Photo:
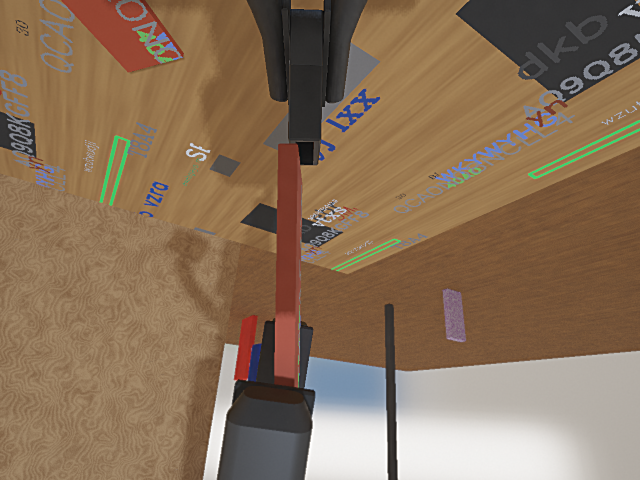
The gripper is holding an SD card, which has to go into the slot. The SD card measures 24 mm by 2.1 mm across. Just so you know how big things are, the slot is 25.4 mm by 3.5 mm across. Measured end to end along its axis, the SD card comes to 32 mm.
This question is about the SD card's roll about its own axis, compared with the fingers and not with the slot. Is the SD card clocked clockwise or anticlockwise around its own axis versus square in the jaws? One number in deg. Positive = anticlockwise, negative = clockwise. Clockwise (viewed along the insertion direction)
0
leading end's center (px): x=293, y=167
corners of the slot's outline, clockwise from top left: x=295, y=141, x=314, y=142, x=313, y=164, x=299, y=164
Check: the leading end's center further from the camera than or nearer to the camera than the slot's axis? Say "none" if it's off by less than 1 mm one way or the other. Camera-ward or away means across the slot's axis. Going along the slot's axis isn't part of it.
nearer
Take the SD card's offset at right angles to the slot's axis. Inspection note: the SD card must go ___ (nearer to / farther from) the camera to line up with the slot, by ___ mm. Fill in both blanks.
Farther from, 32.5 mm
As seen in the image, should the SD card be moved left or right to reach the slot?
Right
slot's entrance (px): x=305, y=155
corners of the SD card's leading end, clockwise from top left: x=278, y=142, x=297, y=143, x=302, y=182, x=289, y=182
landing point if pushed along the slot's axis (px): x=294, y=108
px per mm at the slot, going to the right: 4.5
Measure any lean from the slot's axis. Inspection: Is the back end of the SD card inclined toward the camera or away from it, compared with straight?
The back end is inclined 3° toward the camera.
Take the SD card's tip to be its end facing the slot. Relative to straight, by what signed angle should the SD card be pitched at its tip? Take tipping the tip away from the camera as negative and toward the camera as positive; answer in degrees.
+3°
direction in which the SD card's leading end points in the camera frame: [0.01, -1.00, 0.02]
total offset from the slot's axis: 3.26 cm
